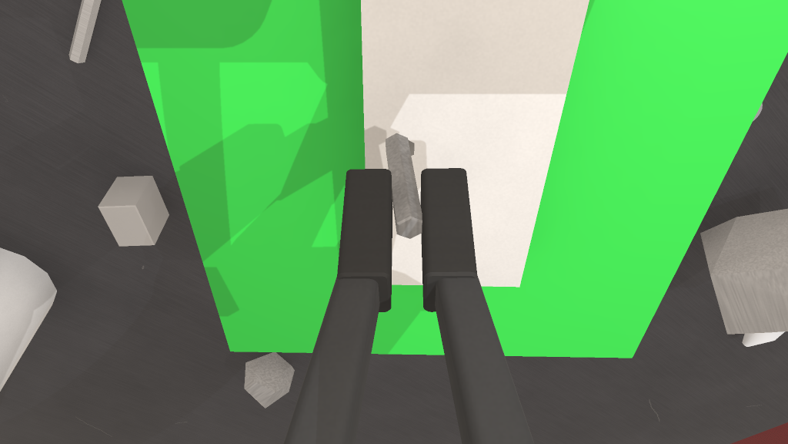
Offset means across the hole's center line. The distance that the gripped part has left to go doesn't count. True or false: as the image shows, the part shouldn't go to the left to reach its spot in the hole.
True

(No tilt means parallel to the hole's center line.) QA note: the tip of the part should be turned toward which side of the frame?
Right

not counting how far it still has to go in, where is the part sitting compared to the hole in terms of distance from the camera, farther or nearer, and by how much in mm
nearer, 6.2 mm

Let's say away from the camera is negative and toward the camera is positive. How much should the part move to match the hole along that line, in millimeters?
-6.2 mm
